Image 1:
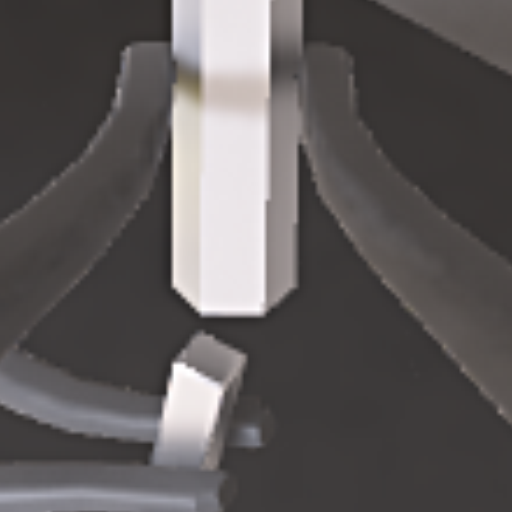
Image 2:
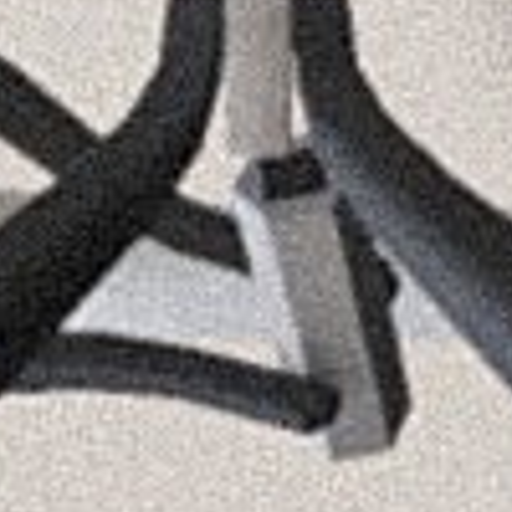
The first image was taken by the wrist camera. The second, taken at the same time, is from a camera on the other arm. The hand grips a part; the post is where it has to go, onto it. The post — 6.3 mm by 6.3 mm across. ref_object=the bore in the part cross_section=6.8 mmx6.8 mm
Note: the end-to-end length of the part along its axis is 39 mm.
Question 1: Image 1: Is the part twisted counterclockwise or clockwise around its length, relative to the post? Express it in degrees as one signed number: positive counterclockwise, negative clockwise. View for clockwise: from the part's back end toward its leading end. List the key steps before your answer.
Across its leading end, its midline runs from (187, 273) to (279, 302)
Matched to the post, that would run from (184, 275) to (282, 300)
So it's rolled about 6° clockwise
Answer: -6
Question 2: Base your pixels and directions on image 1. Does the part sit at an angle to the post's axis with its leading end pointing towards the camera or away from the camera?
Towards
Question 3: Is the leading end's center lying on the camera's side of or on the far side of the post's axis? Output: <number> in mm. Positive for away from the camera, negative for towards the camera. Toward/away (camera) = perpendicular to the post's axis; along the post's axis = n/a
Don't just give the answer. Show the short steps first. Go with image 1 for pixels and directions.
Image 1: leading end at (232, 288), post at (210, 358)
Image 2: leading end at (293, 174), post at (258, 130)
Let g be the gap along the axis, d the offset away from image 1's camera, and s the offset to the right in image 1
s ≈ 0.4 mm
In image 1 it looks 7.8 mm out along the axis: 0.67 g + 0.74 d = 7.8
In image 2 it looks 3.6 mm across the axis (right is positive): 0.96 d + 0.28 s = 3.6
Solving: g = 7.6 mm, d = 3.6 mm
Answer: +3.6
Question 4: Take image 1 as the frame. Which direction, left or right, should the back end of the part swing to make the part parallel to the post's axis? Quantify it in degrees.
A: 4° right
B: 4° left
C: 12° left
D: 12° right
D
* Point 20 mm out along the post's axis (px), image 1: (243, 229)
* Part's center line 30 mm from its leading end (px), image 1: (237, 30)
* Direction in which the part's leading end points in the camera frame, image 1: [-0.01, 0.95, 0.32]
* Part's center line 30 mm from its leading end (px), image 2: (342, 365)
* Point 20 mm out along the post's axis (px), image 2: (258, 226)
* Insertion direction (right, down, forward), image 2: [0.00, -0.64, -0.77]
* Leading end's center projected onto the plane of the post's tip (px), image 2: (294, 135)
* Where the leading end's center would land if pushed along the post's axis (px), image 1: (220, 335)
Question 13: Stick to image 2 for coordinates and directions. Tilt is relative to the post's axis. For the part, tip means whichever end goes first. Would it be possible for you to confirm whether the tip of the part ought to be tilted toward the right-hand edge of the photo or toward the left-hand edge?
It ought to be tilted toward the right-hand edge.
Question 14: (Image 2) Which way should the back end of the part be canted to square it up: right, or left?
It should be canted left.
